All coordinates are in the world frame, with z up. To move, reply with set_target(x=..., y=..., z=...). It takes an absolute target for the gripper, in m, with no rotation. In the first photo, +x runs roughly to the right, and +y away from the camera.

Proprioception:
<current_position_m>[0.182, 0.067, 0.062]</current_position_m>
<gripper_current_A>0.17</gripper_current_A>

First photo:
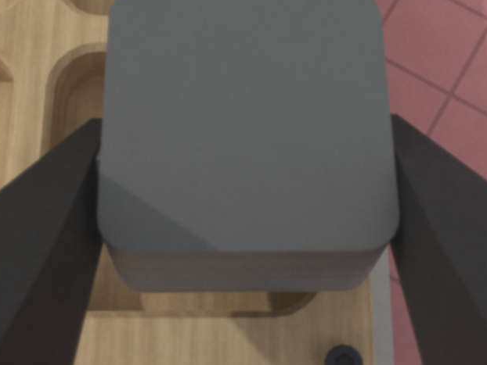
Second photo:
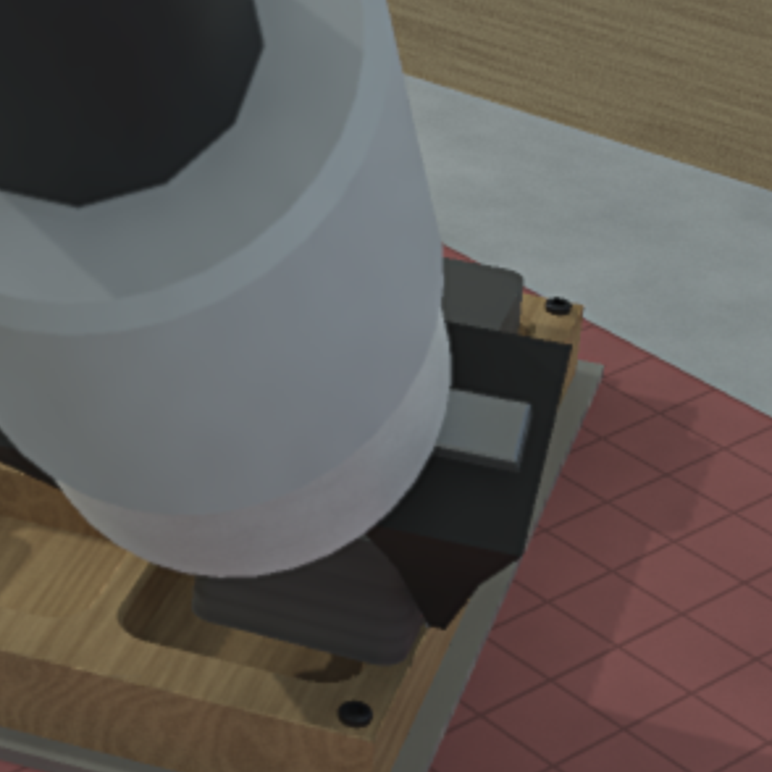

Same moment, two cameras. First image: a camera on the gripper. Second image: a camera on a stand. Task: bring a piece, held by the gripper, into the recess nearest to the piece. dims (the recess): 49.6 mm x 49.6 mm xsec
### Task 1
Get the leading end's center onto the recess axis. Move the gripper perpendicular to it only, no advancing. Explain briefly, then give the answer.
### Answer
Now at [0.182, 0.067, 0.062]
Move by [-0.011, 0.002, 0.000]
x: 0.182 - 0.011 = 0.171
y: 0.067 + 0.002 = 0.069
z: 0.062 + 0.000 = 0.062
So: set_target(x=0.171, y=0.069, z=0.062)

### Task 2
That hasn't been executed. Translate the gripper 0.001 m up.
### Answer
set_target(x=0.182, y=0.067, z=0.063)

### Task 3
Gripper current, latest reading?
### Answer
0.17 A
